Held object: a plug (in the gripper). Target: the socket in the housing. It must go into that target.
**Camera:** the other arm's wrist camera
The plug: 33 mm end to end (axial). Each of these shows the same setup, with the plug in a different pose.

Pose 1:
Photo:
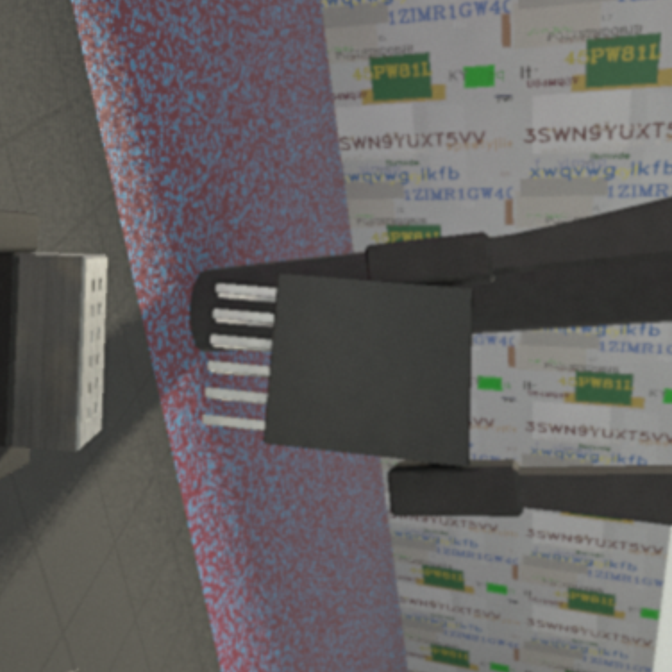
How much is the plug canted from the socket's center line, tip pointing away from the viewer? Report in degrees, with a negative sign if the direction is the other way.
0

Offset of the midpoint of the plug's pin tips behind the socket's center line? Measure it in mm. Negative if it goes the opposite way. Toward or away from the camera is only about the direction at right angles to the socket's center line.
0

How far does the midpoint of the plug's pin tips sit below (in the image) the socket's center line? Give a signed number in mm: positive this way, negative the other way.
0

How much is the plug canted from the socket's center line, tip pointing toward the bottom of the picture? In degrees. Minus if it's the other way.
-2

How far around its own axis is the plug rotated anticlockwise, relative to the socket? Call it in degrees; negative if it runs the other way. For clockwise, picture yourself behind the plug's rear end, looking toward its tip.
-14
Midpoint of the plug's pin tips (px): (211, 353)

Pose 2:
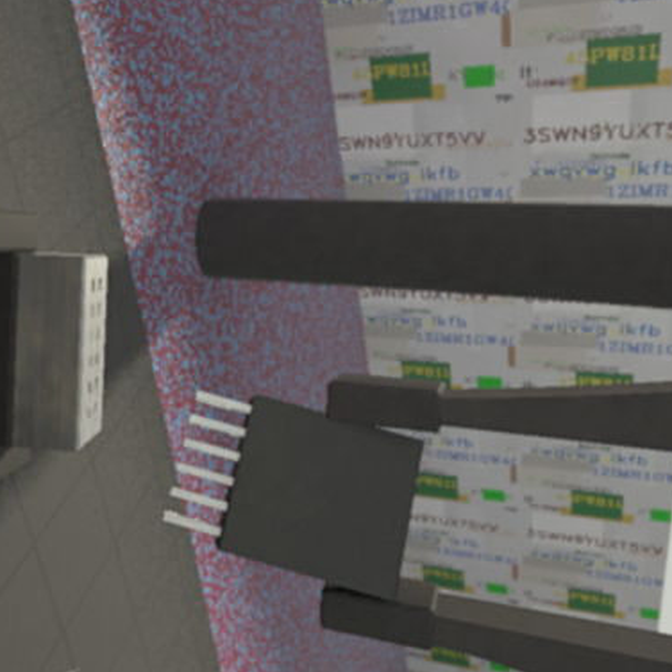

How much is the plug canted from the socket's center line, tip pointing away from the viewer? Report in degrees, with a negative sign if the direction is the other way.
-9

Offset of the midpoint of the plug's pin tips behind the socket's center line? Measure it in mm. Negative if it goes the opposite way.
11

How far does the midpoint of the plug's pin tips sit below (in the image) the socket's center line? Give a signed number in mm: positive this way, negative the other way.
14

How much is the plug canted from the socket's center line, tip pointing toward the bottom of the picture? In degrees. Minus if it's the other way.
-12

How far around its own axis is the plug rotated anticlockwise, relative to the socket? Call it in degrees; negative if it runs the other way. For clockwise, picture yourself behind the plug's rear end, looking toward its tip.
-17
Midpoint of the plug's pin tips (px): (180, 454)

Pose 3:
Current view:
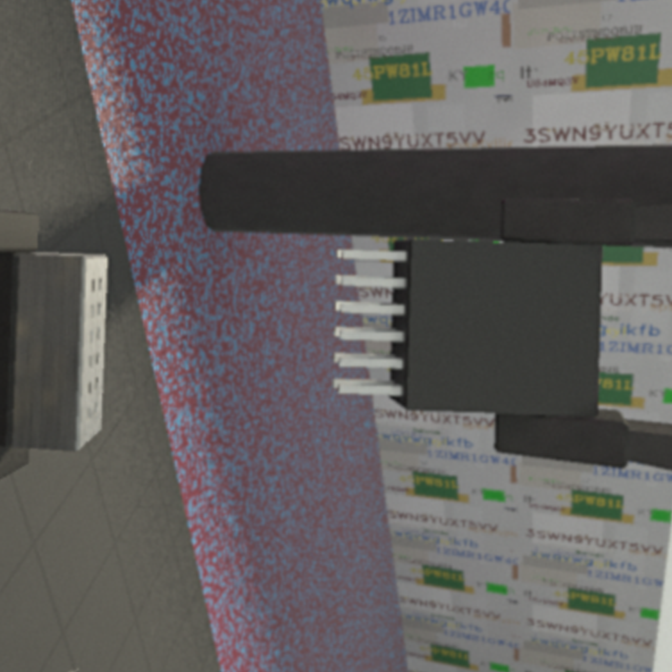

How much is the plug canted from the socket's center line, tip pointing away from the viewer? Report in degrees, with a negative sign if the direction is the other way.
-9

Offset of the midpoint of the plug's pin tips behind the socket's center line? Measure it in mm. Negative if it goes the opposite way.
-1

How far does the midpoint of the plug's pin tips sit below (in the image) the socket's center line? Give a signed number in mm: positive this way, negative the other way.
-5

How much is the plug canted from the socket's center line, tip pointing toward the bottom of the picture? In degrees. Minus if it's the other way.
1

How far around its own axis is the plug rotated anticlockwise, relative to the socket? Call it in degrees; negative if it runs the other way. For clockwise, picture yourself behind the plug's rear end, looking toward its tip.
0
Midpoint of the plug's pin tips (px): (337, 319)

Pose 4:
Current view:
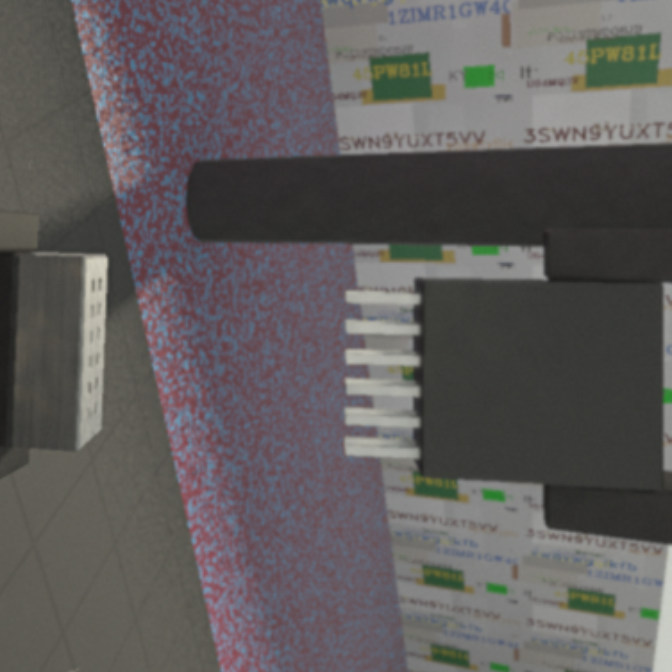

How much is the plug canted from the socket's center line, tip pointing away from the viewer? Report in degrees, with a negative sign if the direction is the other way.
1

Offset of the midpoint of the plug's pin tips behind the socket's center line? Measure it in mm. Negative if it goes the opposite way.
-12

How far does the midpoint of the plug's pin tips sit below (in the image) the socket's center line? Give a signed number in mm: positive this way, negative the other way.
1

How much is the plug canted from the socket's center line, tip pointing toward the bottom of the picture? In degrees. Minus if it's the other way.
1

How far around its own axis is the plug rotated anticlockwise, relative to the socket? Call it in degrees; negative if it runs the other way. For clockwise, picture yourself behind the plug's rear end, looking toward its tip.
0
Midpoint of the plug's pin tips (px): (345, 370)

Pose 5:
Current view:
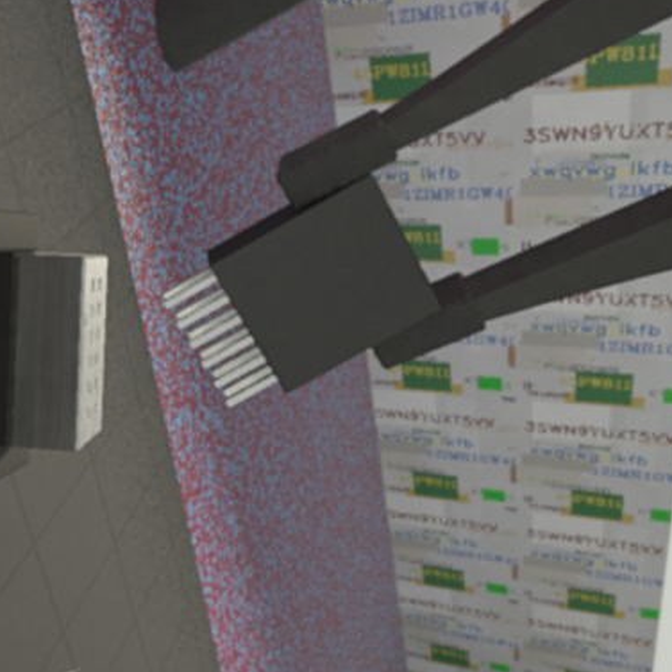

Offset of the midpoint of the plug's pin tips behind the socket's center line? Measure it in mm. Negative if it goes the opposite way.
6

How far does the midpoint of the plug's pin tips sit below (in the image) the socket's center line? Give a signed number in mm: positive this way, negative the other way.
-1

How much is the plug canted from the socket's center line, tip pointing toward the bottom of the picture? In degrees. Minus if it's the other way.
32

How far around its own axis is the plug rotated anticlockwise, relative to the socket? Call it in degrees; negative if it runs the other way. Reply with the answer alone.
18
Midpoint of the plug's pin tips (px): (196, 350)

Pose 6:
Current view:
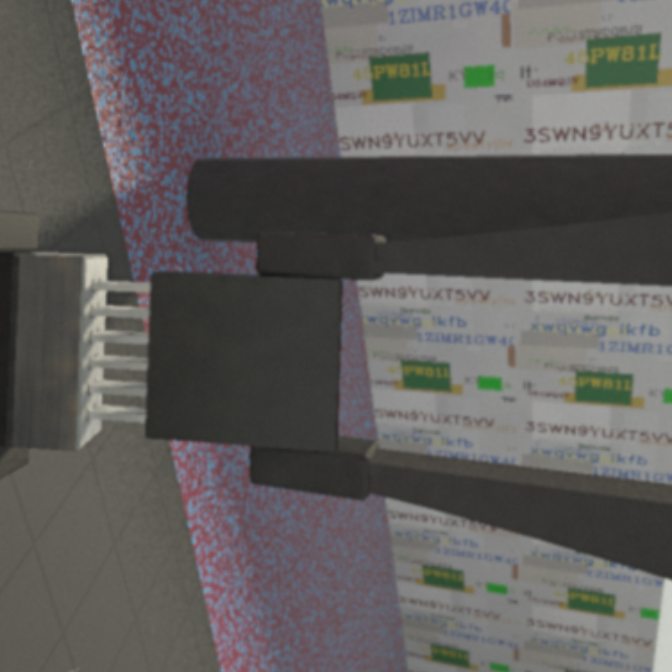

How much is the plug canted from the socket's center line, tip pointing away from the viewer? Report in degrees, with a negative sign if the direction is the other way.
0

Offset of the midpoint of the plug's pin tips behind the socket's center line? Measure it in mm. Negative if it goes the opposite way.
0

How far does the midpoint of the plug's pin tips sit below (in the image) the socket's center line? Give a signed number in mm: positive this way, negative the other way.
0

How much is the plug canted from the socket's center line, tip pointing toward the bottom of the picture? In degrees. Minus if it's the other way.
0

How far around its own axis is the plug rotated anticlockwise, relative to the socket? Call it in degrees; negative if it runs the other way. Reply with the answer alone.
0
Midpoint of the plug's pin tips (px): (95, 348)
